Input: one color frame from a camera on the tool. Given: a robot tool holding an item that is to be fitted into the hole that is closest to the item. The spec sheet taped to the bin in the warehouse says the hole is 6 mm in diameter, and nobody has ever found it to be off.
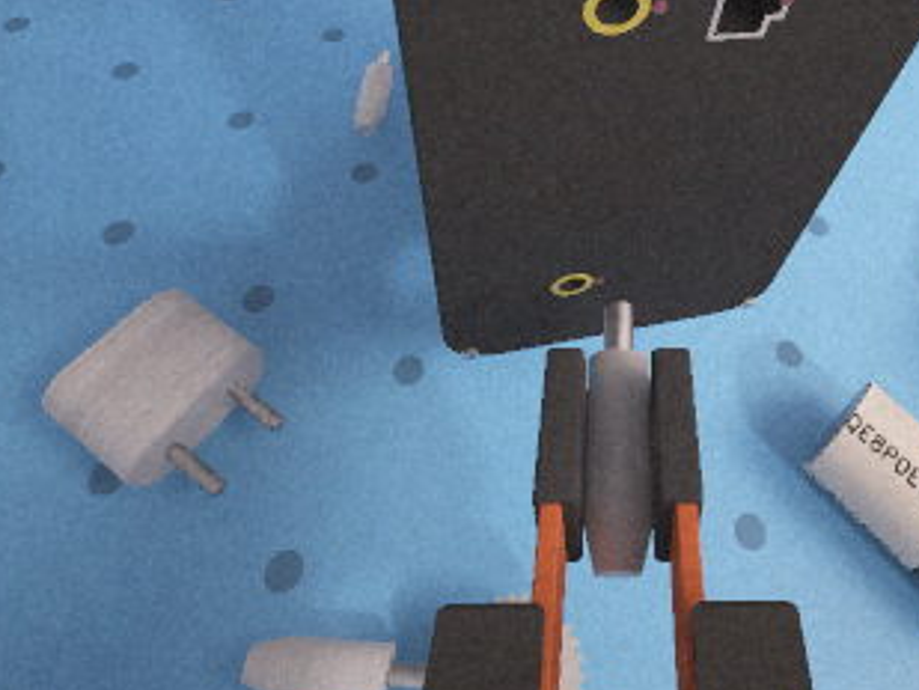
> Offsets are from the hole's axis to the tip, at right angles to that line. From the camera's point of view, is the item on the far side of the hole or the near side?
The near side

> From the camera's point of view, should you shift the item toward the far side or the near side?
The far side

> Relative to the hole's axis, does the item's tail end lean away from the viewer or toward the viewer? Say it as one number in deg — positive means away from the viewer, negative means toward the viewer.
-2

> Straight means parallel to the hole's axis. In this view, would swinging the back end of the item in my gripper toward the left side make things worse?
Yes

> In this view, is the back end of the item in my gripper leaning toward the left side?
Yes
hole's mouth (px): (572,284)
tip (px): (618,303)
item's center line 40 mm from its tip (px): (618,547)
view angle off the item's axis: 65 deg
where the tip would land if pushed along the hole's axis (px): (607,258)
